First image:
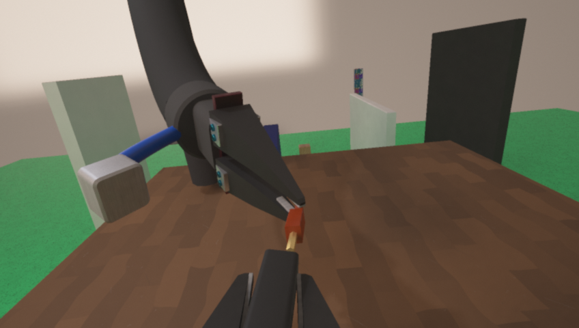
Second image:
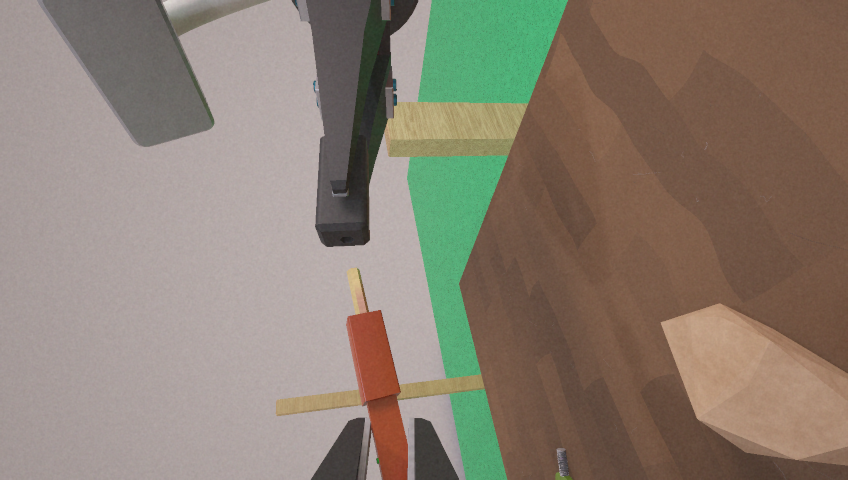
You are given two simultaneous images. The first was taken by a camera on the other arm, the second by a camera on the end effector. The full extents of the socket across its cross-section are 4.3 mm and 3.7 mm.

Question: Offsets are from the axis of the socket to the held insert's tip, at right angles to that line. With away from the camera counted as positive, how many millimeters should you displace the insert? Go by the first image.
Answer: -1.4 mm
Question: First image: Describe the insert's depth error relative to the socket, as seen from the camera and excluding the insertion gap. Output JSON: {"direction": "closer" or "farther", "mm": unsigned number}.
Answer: {"direction": "farther", "mm": 1.4}
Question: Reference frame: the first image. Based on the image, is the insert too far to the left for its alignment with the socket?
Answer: No
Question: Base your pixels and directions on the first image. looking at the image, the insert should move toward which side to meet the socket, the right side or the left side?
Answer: the left side
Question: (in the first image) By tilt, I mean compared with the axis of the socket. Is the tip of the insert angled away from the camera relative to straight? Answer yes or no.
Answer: no
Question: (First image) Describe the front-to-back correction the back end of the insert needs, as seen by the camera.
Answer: Leaning toward the camera
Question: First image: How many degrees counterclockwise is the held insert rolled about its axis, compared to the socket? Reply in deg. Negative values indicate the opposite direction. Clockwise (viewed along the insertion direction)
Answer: -10
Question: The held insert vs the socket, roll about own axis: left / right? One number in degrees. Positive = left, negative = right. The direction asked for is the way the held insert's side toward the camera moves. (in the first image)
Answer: 10
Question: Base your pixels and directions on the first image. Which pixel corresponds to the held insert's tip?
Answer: [290, 251]
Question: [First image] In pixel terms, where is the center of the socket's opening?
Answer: [284, 264]
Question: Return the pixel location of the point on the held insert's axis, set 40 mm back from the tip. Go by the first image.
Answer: [298, 212]
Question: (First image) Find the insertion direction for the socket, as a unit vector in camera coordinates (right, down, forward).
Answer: [-0.13, 0.41, -0.90]
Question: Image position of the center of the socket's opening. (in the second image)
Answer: [347, 239]
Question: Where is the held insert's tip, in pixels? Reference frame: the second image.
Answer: [352, 270]
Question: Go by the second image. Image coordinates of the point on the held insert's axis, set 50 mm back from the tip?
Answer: [396, 466]
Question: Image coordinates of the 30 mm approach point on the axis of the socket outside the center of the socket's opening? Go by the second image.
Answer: [345, 344]
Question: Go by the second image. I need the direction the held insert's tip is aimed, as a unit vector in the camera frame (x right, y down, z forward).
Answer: [-0.27, -0.85, 0.45]
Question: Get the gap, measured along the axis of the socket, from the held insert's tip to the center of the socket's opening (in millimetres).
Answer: 9.1 mm
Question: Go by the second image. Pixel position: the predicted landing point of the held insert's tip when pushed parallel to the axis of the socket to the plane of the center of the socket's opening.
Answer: [353, 241]
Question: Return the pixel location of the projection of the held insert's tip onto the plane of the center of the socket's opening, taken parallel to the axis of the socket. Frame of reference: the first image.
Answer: [287, 267]
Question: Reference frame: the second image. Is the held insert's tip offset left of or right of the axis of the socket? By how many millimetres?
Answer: right, 1.7 mm
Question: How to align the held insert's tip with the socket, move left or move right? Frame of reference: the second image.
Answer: left
